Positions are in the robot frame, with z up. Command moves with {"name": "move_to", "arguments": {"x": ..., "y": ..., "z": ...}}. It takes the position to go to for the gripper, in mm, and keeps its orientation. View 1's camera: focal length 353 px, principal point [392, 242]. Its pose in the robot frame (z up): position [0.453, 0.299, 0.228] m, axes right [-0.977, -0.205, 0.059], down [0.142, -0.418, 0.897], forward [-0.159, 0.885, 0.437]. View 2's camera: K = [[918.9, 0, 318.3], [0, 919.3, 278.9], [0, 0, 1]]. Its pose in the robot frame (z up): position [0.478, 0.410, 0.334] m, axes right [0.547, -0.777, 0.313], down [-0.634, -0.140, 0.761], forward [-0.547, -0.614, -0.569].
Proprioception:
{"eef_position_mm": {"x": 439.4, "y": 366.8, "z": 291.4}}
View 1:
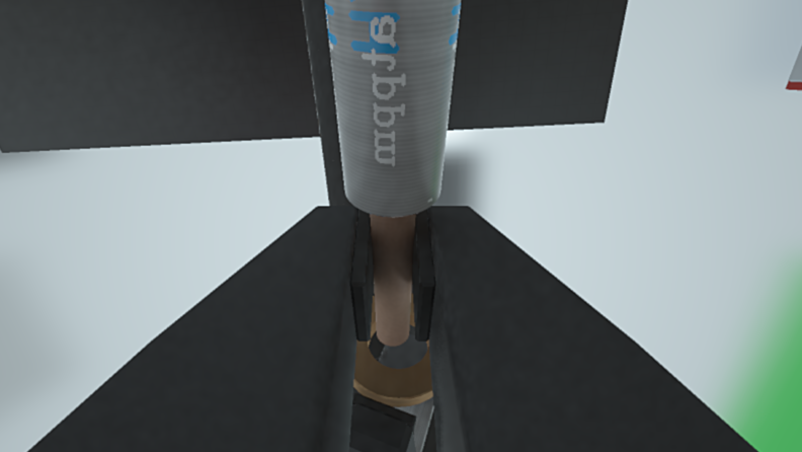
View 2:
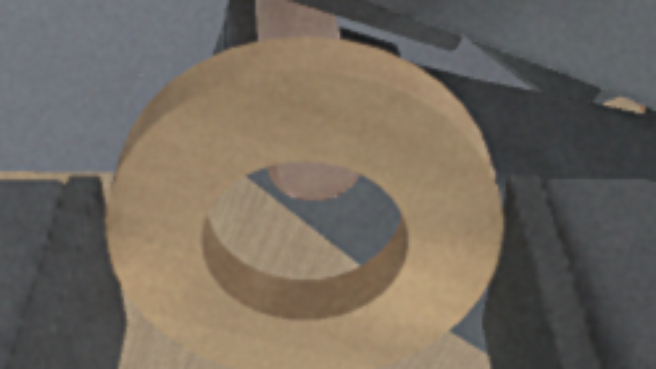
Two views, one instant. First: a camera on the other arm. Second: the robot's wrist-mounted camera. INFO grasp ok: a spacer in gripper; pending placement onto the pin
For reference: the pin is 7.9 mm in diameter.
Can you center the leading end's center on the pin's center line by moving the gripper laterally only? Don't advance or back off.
{"name": "move_to", "arguments": {"x": 440.9, "y": 366.4, "z": 291.5}}
